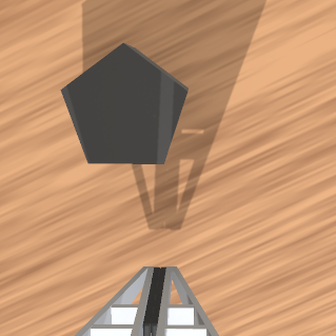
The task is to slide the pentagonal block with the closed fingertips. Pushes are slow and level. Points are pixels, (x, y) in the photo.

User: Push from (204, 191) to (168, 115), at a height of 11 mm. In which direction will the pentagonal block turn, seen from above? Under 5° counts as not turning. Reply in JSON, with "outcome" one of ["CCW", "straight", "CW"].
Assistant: {"outcome": "CCW"}
